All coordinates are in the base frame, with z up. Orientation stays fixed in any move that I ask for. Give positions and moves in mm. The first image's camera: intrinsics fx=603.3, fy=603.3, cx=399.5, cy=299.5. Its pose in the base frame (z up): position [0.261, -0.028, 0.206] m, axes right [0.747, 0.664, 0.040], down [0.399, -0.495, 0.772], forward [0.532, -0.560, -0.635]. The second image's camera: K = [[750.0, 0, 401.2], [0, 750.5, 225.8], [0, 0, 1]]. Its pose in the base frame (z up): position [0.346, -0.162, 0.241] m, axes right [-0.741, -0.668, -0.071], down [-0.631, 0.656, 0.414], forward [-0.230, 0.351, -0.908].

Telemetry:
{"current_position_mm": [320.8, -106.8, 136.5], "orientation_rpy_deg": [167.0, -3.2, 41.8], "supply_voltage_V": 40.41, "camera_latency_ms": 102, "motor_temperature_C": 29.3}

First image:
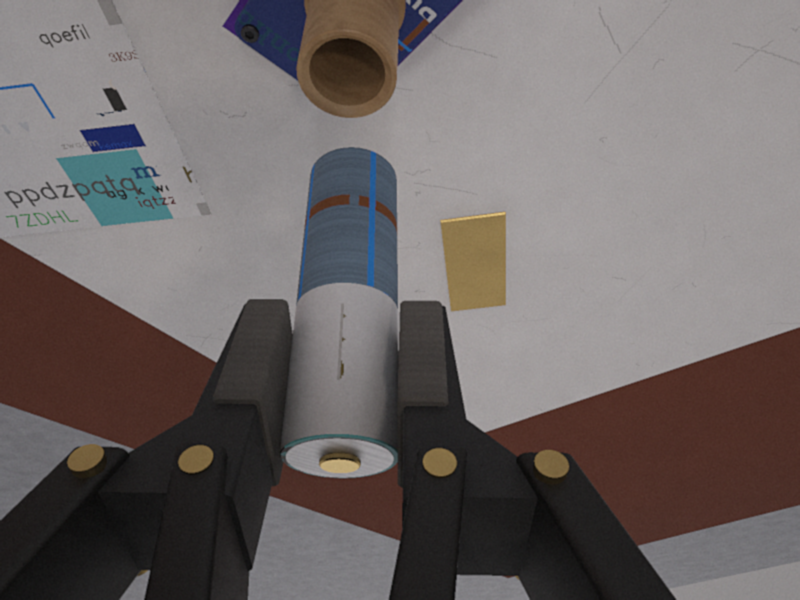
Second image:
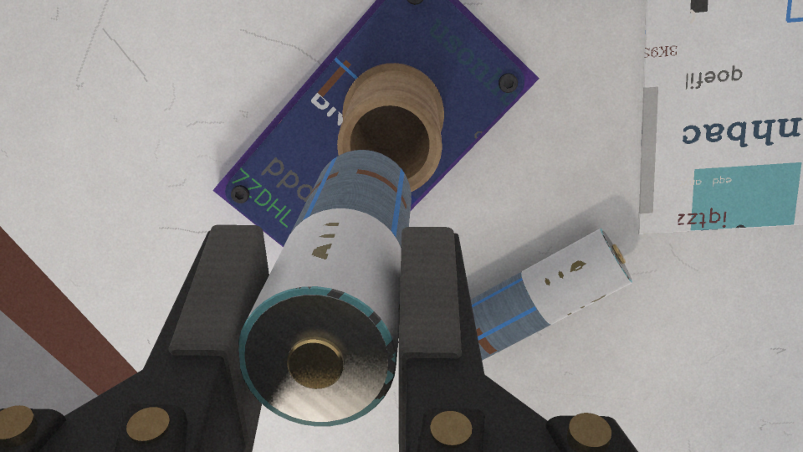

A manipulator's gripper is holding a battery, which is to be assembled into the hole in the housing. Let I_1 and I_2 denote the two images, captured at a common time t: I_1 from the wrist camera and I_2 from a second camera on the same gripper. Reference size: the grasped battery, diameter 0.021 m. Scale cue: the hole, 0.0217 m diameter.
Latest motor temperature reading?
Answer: 29.3 C
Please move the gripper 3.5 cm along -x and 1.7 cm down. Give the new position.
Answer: [285.8, -106.8, 119.5]
